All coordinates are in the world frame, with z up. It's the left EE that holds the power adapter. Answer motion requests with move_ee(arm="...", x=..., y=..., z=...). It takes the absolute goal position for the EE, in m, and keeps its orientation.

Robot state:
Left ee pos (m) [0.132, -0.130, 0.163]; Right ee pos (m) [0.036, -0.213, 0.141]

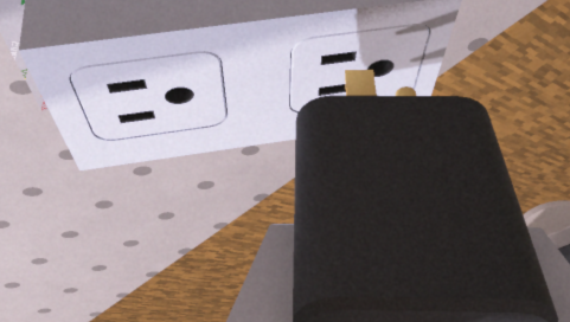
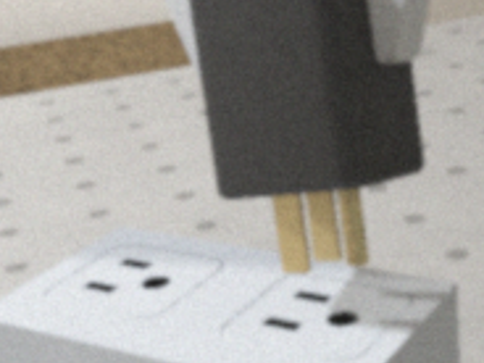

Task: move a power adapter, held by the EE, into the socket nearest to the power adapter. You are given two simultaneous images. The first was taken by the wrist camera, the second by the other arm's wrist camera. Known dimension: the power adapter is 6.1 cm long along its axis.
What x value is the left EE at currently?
0.132 m

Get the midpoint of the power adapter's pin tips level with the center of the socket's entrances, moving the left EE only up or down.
move_ee(arm="left", x=0.132, y=-0.130, z=0.153)
